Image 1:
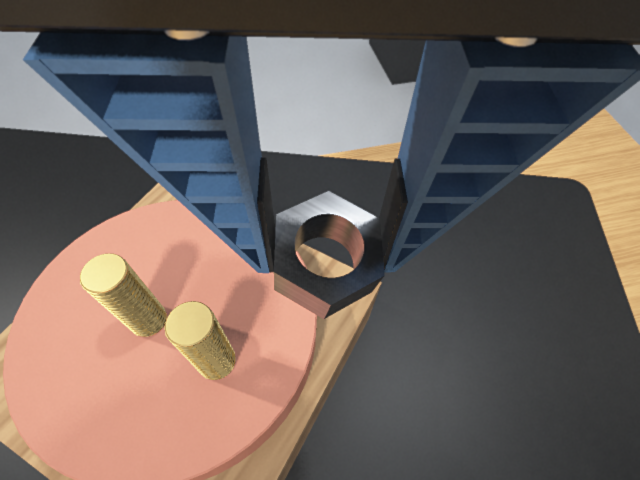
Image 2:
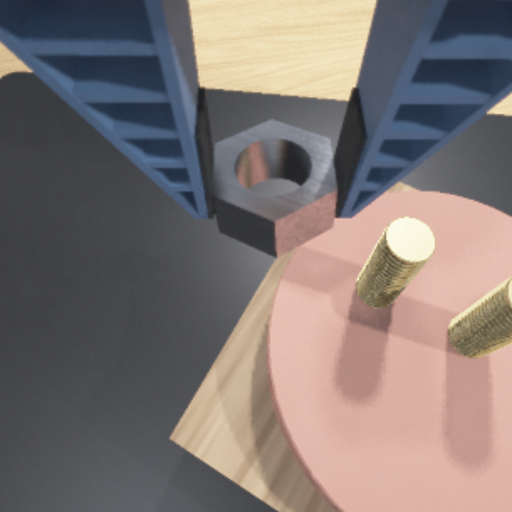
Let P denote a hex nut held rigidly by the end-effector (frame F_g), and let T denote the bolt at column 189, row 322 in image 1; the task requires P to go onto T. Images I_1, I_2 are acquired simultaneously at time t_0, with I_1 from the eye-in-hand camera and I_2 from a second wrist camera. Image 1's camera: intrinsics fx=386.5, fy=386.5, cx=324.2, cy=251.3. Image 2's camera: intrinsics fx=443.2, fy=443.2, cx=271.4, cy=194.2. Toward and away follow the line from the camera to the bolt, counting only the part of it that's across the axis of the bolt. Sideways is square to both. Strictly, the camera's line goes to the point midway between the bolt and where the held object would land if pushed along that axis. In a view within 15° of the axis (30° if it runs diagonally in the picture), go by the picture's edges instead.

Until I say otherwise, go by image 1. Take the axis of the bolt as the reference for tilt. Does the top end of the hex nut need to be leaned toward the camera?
No
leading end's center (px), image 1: [323, 265]
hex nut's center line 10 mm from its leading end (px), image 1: [327, 250]
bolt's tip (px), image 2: [410, 238]
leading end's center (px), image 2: [275, 204]
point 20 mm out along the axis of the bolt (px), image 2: [433, 205]
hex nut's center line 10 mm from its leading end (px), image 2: [273, 176]
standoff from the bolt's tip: 28.8 mm
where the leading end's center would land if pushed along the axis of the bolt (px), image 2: [271, 254]
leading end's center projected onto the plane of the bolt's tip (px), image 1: [320, 307]
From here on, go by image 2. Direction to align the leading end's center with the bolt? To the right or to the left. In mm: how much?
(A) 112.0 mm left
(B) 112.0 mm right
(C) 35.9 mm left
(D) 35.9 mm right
D
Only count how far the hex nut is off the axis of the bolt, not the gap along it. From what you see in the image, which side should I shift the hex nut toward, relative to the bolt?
The right
